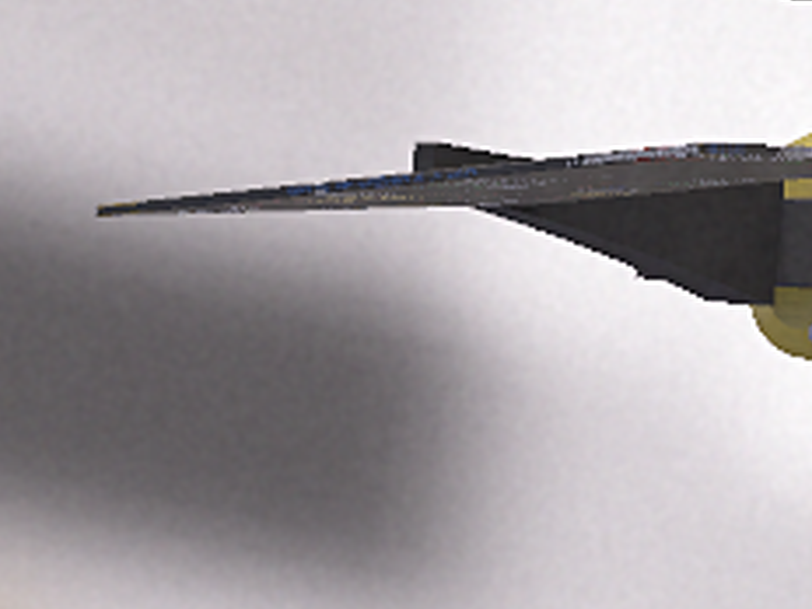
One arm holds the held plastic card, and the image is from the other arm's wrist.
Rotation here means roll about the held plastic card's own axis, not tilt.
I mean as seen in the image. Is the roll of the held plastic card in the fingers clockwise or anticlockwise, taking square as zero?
Anticlockwise
